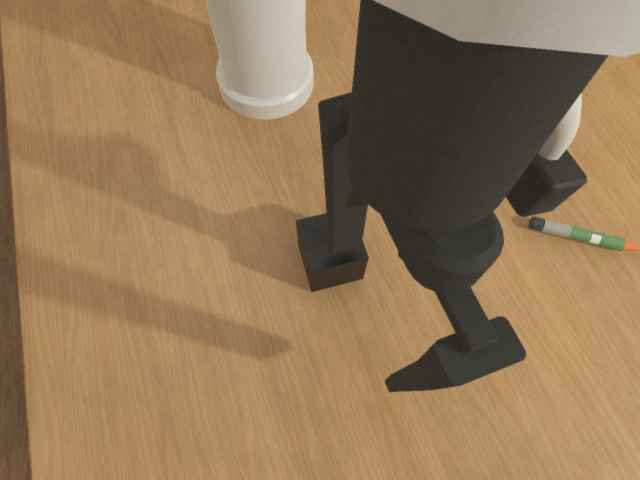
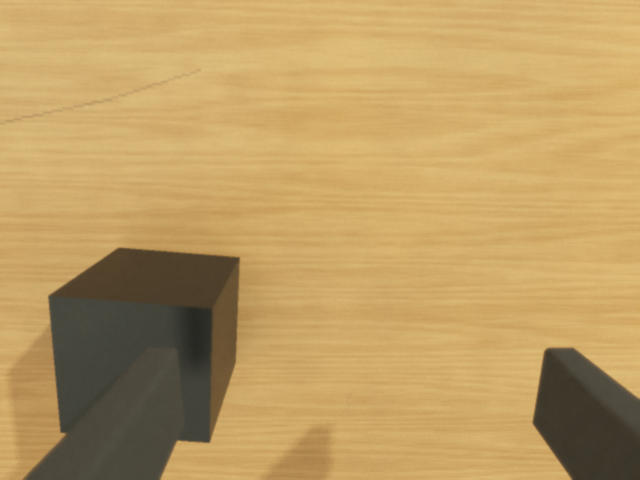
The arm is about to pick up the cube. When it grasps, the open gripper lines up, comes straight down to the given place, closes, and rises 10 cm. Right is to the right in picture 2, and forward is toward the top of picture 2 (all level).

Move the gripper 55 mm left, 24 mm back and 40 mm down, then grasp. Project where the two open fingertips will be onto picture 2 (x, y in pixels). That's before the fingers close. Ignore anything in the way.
[59, 380] and [310, 379]

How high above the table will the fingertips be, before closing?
14 mm

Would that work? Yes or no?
Yes

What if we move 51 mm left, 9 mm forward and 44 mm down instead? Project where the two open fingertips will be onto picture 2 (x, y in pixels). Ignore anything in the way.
[61, 284] and [320, 284]

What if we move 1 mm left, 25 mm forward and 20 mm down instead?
[191, 261] and [510, 261]

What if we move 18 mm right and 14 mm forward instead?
[254, 333] and [624, 333]

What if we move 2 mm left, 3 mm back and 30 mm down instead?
[206, 338] and [483, 338]

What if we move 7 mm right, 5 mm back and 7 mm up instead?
[207, 424] and [582, 423]
